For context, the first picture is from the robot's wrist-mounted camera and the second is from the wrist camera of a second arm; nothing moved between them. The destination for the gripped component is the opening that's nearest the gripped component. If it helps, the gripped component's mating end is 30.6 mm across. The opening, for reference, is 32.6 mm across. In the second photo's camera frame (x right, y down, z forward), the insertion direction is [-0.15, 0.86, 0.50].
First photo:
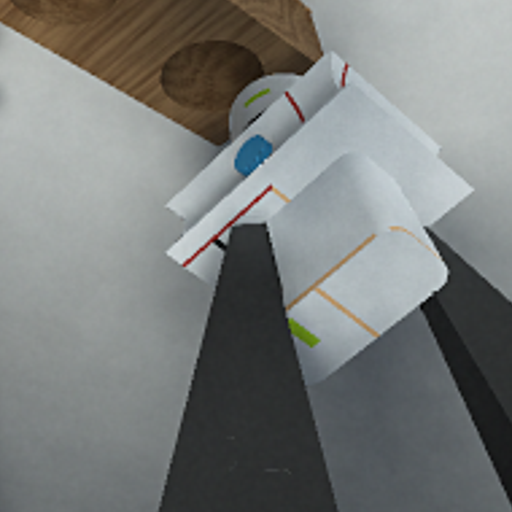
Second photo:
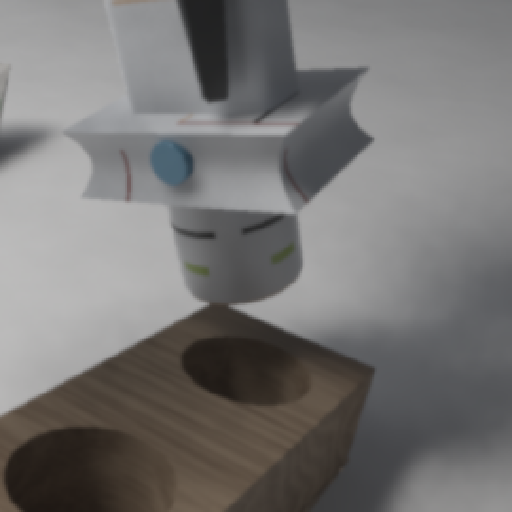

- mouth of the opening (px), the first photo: (212, 77)
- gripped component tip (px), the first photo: (279, 118)
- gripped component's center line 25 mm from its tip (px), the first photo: (298, 169)
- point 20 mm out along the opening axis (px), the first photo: (218, 129)
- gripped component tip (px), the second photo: (243, 275)
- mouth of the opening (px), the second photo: (246, 368)
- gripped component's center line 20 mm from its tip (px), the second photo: (230, 202)
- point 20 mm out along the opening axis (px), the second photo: (262, 295)
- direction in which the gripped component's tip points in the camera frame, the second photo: [0.20, 0.81, 0.55]
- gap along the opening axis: 16.5 mm
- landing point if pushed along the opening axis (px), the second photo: (232, 332)
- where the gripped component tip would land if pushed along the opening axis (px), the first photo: (270, 76)
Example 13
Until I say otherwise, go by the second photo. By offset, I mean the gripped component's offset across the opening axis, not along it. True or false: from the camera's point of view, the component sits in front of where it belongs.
False
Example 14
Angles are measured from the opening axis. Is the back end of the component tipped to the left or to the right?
left
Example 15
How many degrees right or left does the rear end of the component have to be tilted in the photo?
19° right.
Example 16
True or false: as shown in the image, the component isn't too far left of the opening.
False
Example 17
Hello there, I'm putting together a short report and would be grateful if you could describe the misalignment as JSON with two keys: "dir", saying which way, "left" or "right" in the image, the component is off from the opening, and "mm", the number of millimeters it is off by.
{"dir": "left", "mm": 5.4}
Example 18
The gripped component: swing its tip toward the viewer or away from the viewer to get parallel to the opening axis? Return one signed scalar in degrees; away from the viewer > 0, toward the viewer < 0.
-7
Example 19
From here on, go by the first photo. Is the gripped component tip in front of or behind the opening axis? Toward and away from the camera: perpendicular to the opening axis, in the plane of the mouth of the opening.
behind
